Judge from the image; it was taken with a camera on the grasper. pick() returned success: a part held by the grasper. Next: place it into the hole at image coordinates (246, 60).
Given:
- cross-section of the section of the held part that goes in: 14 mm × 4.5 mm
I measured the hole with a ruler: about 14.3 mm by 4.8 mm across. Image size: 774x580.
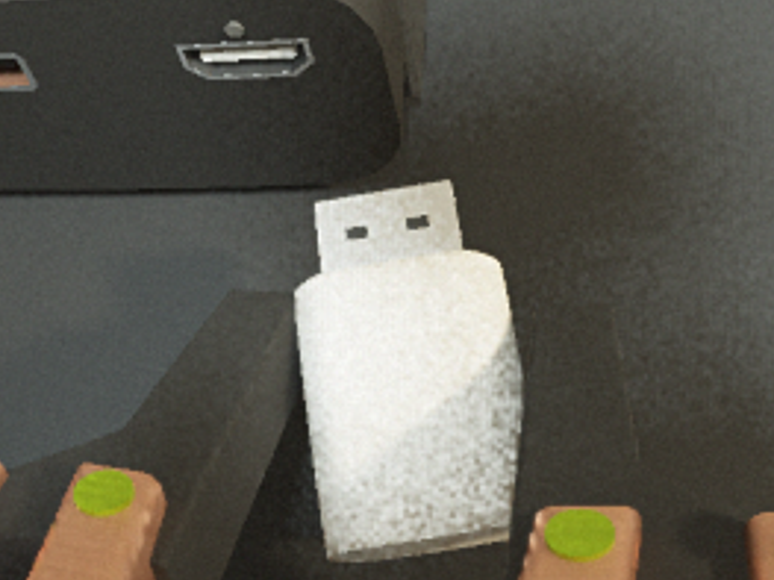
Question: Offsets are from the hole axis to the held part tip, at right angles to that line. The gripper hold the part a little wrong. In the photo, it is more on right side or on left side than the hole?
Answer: Right side
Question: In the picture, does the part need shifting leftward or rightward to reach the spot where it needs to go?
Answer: It needs shifting leftward.
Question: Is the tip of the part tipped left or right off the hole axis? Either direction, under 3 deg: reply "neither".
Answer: Left
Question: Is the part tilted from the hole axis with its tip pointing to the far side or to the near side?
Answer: Near side
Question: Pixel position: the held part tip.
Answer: (385, 199)
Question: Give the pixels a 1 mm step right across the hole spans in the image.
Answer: 8.7
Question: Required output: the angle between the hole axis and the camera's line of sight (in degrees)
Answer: 50 deg
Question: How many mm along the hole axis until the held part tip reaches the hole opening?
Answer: 16.6 mm
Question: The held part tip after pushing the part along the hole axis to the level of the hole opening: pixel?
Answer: (393, 77)
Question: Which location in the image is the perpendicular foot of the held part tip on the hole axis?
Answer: (223, 182)
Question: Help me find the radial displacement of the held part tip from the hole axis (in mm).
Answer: 16.8 mm
